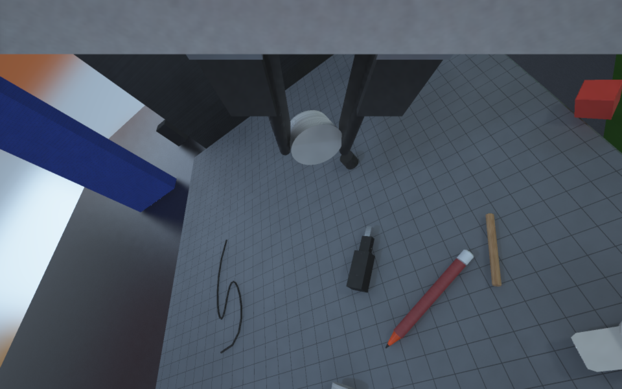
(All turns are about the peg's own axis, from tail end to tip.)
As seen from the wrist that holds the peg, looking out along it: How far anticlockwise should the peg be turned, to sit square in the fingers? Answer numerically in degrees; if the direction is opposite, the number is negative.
-22
